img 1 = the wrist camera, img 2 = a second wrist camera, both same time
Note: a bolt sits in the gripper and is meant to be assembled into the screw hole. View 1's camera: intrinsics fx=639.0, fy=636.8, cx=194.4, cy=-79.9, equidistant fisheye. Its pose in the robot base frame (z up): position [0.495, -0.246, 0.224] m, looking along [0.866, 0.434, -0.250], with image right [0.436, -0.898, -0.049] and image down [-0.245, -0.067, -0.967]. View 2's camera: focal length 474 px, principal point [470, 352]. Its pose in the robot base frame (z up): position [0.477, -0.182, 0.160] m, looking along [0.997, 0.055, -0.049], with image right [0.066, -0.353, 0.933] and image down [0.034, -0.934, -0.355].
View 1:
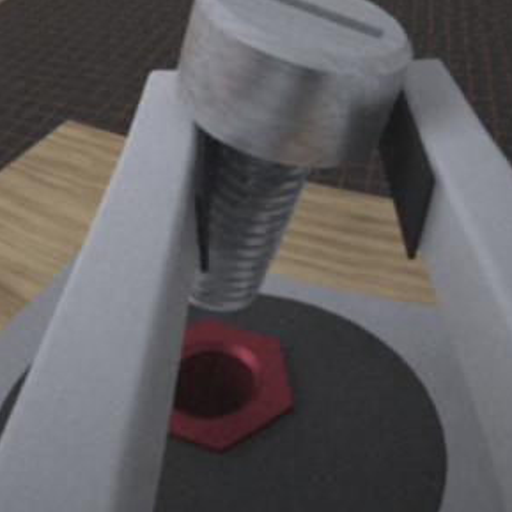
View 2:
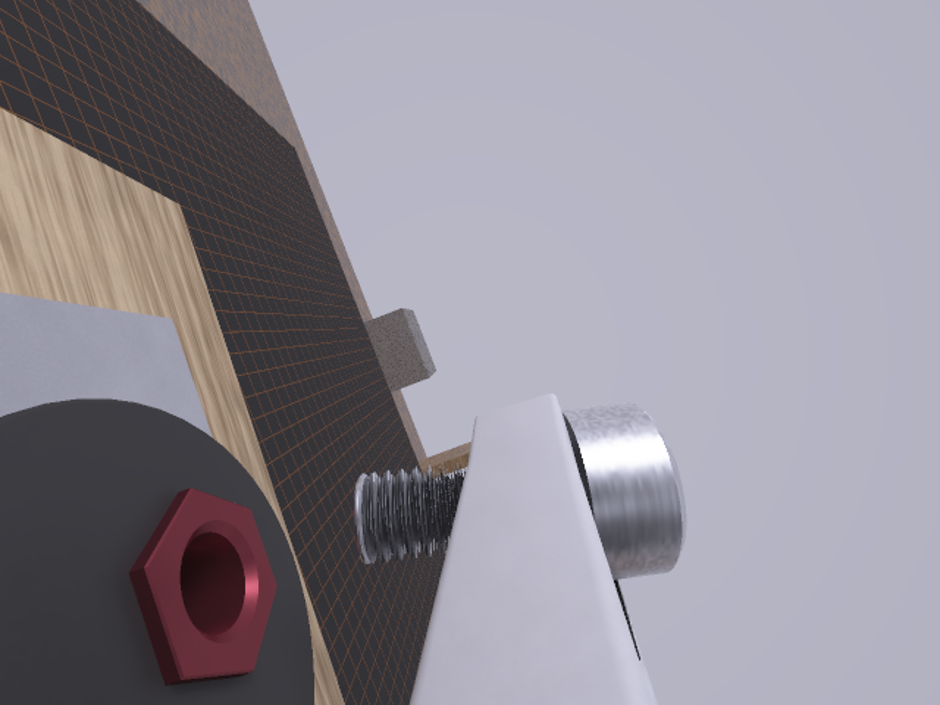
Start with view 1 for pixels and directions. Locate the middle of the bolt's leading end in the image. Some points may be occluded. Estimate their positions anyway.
[213, 280]

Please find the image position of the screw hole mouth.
[210, 378]

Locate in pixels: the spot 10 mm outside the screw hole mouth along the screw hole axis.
[209, 355]

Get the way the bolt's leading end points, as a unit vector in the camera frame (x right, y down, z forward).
[-0.23, 0.94, 0.25]

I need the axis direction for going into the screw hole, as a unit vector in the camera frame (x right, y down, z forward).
[0.05, 0.97, 0.25]

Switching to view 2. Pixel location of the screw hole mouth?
[223, 578]

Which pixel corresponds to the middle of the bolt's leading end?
[362, 518]

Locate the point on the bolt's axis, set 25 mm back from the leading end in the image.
[473, 504]

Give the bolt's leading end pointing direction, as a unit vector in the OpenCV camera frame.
[-0.99, 0.10, -0.06]

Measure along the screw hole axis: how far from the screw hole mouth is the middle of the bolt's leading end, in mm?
31.1 mm

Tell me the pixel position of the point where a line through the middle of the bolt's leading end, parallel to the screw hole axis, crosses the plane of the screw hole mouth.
[236, 564]

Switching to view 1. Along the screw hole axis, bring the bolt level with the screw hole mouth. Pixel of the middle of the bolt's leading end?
[217, 361]

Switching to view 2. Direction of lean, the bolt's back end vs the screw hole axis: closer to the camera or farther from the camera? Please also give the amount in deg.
10 deg farther

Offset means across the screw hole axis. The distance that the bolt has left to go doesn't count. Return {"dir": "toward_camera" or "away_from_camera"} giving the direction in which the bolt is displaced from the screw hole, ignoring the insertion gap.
{"dir": "away_from_camera"}

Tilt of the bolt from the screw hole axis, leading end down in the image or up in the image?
Up

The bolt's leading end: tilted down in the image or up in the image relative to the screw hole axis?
Up
